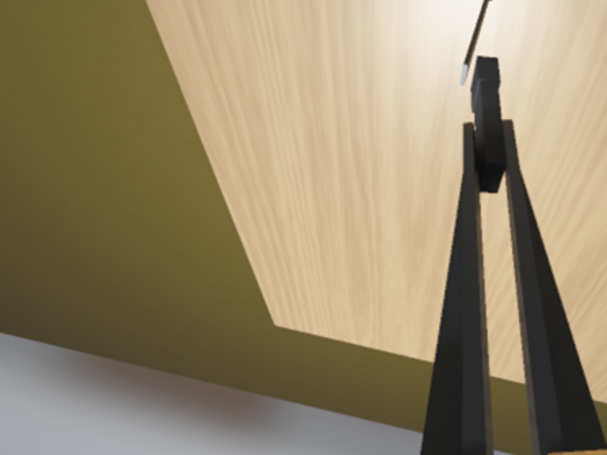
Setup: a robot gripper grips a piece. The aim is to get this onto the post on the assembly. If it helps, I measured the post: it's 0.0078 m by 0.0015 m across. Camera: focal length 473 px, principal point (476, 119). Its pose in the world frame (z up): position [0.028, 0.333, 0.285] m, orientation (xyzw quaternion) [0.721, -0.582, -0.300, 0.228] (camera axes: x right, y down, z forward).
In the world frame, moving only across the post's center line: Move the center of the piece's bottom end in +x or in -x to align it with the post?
-x
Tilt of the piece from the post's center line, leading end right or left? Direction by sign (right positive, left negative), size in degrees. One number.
-12
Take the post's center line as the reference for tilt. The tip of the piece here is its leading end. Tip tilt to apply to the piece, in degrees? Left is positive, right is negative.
-12°
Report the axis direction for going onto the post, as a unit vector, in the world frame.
[0.00, 0.00, -1.00]
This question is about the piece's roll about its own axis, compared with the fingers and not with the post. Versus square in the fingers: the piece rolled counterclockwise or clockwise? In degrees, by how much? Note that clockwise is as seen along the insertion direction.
13° clockwise
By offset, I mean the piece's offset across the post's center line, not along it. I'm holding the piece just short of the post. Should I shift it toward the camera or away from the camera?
I should shift it away from the camera.
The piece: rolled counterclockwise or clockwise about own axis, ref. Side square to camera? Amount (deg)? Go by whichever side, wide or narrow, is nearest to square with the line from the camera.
13° clockwise
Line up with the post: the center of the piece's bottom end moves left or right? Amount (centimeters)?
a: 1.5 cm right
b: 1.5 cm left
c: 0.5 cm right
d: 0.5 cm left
d
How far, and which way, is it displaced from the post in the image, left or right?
5 mm right
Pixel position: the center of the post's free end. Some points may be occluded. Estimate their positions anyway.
(463, 75)
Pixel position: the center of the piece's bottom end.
(483, 73)
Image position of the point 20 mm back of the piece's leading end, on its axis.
(487, 125)
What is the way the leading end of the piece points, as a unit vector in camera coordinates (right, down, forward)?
[-0.04, -0.71, 0.70]
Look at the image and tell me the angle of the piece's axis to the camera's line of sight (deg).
40
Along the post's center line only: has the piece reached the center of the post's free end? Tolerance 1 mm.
yes
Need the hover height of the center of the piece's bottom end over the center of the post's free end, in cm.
0.1
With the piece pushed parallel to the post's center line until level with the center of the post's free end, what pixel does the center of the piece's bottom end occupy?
(484, 71)
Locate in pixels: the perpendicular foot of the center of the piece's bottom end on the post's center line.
(462, 77)
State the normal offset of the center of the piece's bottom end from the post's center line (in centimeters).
0.6
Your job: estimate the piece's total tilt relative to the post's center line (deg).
12
